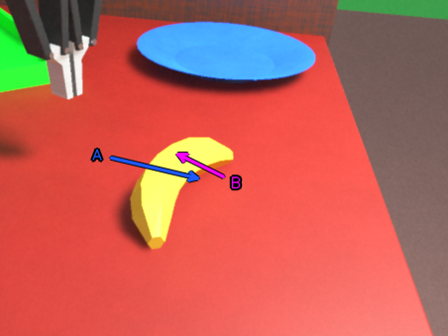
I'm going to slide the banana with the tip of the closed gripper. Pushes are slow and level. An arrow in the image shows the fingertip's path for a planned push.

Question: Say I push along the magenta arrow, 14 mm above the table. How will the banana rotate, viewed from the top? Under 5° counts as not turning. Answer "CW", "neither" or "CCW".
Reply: CCW
